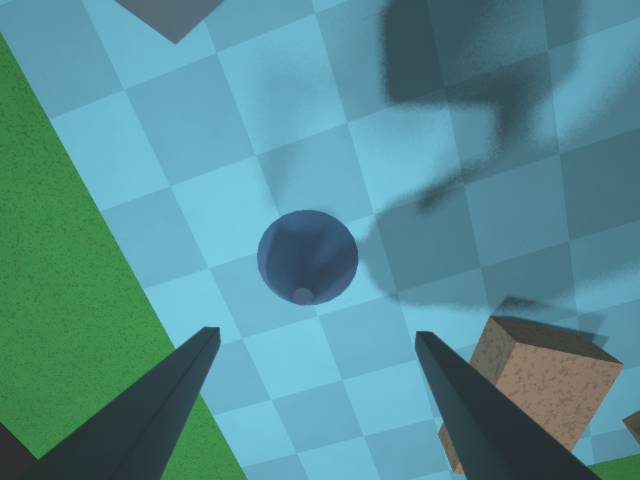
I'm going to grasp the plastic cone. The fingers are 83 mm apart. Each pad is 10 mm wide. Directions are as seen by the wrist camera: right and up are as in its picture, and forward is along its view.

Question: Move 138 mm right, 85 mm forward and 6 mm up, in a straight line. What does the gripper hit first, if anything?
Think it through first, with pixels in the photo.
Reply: Path of the gripper's tip: [317, 337] to [512, 290]
Height above the table: 76 mm to -8 mm
After 147 mm, a finger hits the table at [563, 289].
Answer: The table
